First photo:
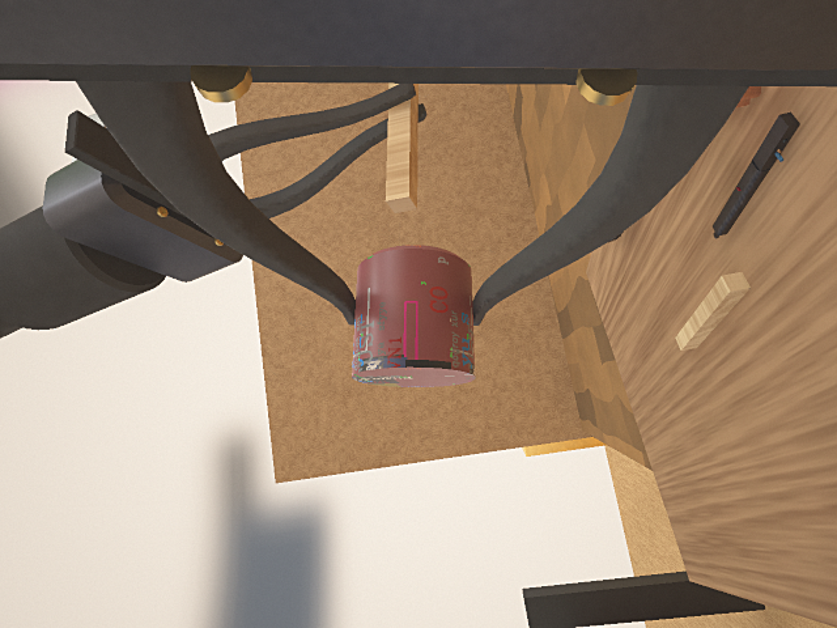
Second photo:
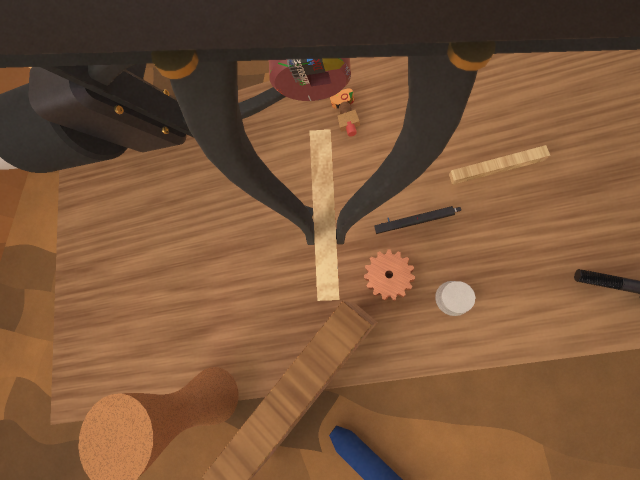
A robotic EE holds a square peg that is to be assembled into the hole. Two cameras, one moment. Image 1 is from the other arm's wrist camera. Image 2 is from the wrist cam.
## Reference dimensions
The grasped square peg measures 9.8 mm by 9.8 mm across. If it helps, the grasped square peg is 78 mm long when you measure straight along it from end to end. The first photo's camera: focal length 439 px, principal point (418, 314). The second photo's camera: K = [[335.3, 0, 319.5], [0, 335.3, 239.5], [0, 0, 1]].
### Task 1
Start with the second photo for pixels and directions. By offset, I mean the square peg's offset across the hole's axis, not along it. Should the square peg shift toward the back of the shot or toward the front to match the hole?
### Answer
Toward the back
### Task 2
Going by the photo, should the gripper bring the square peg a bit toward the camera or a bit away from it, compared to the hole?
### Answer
A bit away from the camera, 3.9 mm.
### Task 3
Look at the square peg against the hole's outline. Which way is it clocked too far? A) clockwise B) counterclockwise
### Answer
A
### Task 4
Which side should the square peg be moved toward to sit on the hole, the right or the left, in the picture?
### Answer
right
